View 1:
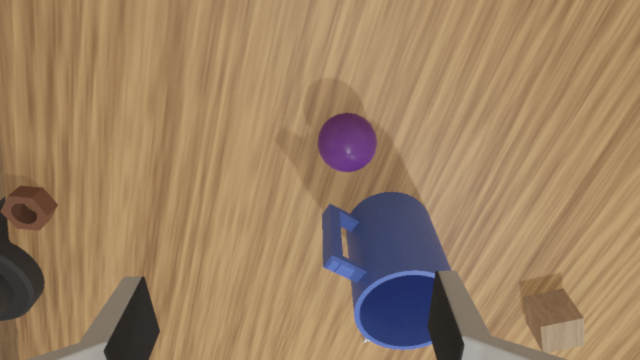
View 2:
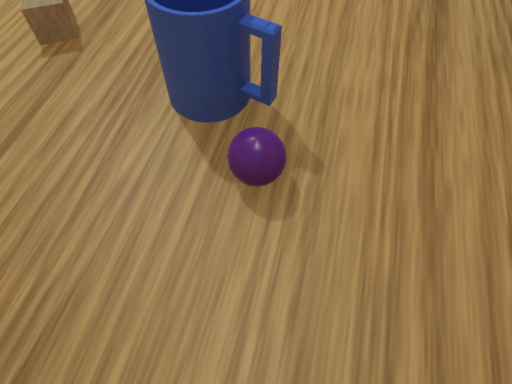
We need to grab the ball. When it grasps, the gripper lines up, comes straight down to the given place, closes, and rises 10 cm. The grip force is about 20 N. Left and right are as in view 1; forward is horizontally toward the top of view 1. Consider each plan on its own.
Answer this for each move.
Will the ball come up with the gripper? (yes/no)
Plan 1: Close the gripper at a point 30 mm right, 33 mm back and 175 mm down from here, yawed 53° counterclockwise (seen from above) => no
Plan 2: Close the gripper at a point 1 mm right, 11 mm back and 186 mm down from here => no
